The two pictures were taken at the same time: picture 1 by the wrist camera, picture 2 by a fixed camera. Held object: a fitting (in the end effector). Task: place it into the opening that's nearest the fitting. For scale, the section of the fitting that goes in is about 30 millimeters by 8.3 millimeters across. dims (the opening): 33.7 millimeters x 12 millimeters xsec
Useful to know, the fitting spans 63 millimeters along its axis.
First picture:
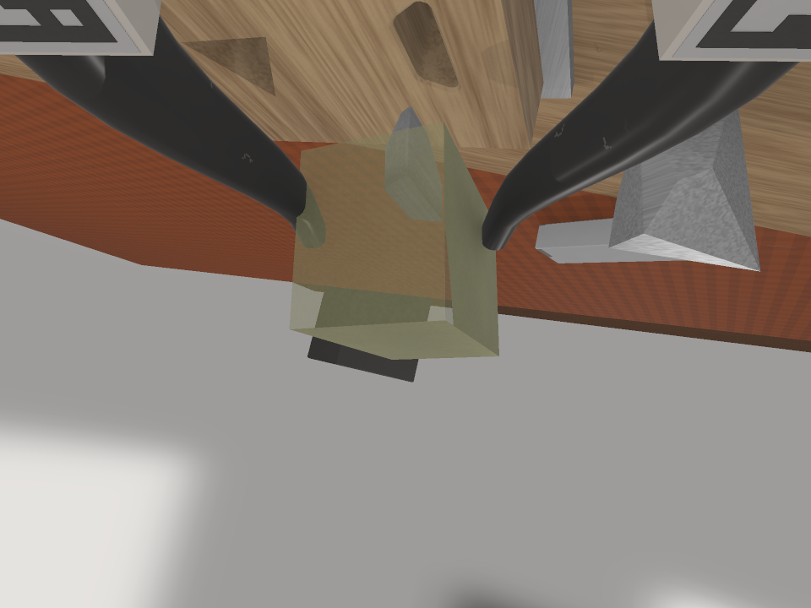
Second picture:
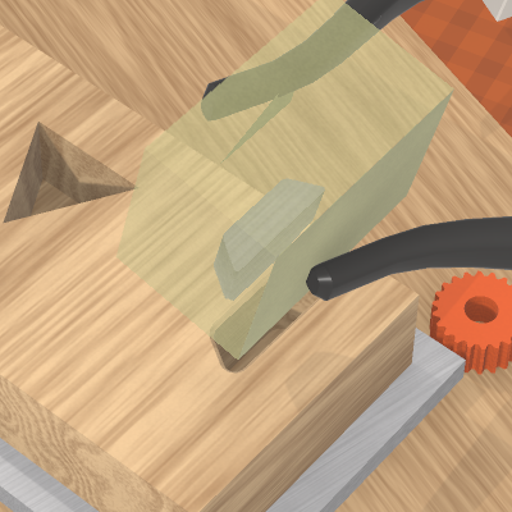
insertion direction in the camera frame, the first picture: [0.22, -0.96, 0.16]
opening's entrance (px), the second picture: (264, 313)
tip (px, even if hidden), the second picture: (247, 275)
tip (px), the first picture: (413, 122)
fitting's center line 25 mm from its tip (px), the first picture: (412, 204)
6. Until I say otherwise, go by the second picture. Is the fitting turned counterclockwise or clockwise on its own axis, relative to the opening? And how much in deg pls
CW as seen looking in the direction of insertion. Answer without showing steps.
counterclockwise, 1 degree
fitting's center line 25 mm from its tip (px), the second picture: (268, 216)
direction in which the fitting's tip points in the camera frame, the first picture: [0.01, -0.97, 0.23]
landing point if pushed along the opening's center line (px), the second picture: (246, 325)
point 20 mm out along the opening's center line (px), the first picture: (408, 118)
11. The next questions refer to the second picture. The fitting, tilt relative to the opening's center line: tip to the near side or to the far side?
far side
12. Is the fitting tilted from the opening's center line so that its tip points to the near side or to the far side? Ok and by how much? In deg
far side, 9 degrees
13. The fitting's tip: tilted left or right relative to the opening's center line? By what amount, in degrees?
left, 10 degrees
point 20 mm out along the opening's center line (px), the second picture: (266, 258)
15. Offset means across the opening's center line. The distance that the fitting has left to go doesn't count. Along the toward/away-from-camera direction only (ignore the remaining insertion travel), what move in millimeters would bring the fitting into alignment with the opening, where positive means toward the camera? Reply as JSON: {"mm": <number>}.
{"mm": -3.5}
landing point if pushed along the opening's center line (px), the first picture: (427, 65)
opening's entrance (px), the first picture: (424, 52)
